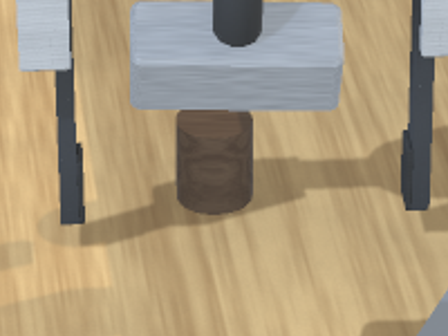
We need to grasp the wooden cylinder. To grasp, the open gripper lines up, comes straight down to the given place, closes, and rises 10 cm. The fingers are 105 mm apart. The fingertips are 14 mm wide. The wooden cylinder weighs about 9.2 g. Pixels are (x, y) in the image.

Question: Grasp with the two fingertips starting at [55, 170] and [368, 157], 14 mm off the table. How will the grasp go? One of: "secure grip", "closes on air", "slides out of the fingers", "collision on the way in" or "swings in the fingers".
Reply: secure grip
